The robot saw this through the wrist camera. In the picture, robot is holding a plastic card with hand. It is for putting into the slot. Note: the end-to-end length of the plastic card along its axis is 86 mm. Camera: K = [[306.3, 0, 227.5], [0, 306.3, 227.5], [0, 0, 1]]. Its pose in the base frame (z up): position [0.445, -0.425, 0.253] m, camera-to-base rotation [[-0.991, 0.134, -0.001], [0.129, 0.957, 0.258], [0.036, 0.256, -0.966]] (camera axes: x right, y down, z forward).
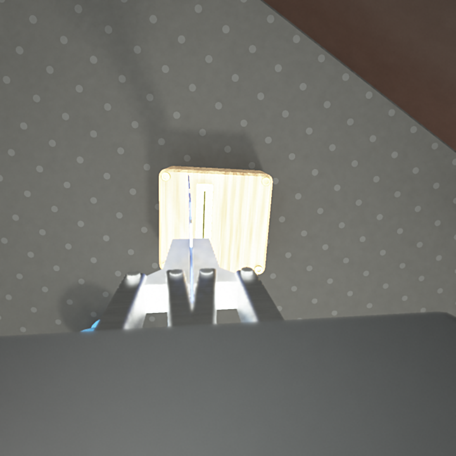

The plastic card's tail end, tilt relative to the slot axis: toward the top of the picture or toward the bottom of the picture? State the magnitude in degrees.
3 degrees down
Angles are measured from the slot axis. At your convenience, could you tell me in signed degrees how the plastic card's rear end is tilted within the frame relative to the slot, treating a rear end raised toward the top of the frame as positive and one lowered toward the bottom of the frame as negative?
-3°
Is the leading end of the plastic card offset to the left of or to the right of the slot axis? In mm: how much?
10 mm left
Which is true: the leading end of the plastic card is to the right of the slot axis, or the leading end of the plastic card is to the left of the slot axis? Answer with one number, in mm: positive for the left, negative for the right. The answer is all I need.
10
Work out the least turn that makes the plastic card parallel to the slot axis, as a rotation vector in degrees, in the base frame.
[4, 5, 0]
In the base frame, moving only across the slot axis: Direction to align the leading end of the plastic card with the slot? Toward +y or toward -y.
+y
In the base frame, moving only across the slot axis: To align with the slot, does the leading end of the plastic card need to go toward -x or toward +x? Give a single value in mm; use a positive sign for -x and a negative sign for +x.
8
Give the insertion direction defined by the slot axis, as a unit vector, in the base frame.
[0.00, 0.00, -1.00]
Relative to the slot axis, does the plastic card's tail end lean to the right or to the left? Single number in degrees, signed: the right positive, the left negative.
6
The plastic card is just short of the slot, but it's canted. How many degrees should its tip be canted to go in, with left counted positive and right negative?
-6°
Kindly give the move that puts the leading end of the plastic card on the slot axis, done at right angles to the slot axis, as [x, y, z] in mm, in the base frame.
[-8.3, 14.3, 0.0]
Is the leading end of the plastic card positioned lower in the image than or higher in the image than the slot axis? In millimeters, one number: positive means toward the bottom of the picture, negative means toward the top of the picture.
-13
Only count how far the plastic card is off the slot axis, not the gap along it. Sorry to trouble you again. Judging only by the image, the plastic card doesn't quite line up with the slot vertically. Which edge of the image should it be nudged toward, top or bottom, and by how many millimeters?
Bottom, 13 mm
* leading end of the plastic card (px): [189, 211]
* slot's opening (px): [203, 226]
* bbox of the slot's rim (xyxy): [201, 192, 205, 258]
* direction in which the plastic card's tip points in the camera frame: [-0.13, -0.31, 0.94]
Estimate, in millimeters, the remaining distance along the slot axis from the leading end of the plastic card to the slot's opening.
Hard to tell when looking along the axis: probably 0 to 25 mm. A side view would settle it.
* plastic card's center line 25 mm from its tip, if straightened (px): [185, 219]
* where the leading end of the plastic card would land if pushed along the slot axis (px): [189, 209]
